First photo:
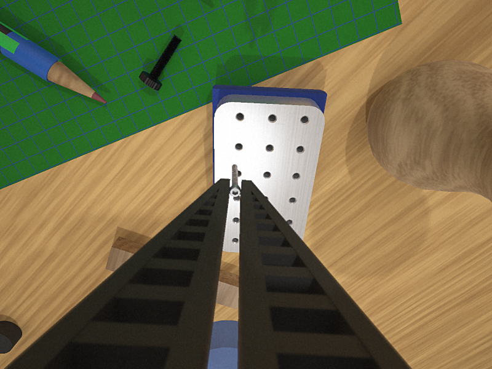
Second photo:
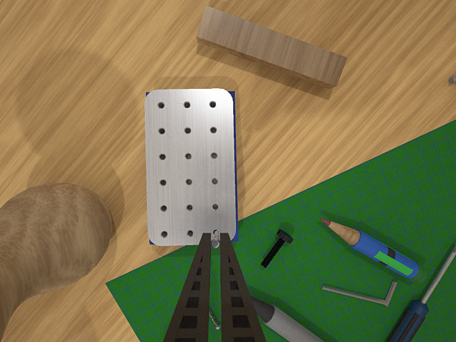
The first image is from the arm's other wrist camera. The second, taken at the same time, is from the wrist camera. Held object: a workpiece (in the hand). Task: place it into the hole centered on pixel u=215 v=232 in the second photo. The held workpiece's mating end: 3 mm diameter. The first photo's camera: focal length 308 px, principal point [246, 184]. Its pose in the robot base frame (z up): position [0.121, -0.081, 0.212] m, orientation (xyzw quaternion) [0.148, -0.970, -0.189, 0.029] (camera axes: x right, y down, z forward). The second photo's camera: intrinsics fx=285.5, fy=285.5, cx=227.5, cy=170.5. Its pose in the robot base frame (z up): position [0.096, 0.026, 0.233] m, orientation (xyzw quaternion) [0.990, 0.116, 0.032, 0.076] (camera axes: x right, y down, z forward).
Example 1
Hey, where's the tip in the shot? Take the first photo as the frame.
[234, 166]
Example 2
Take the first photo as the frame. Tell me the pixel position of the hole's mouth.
[239, 117]
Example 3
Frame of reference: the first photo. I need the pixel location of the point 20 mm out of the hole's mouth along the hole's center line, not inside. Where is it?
[239, 129]
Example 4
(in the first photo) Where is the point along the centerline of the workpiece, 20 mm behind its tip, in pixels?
[235, 187]
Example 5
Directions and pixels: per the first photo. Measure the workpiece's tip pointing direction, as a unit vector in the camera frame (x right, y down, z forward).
[-0.04, -0.50, 0.86]
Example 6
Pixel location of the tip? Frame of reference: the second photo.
[217, 232]
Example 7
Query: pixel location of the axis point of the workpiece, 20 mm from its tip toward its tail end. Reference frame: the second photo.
[215, 241]
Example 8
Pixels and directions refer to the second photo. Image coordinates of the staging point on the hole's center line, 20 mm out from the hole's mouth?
[215, 238]
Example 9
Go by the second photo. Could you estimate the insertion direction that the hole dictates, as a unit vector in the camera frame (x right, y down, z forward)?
[-0.04, 0.00, 1.00]
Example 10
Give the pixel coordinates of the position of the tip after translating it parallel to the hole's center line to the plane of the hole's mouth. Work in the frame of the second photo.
[217, 219]
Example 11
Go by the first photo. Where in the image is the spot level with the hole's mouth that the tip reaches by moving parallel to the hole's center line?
[237, 132]
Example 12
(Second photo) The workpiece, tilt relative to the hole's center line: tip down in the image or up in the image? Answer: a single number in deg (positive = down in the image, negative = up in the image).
-1
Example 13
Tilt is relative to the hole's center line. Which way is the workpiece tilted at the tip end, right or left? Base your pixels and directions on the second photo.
Right
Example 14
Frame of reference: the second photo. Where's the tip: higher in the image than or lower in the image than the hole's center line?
Higher
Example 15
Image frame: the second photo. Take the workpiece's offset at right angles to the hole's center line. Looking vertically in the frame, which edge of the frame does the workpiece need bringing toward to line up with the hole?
The bottom edge
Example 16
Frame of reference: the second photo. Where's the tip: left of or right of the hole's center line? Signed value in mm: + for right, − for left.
0.9
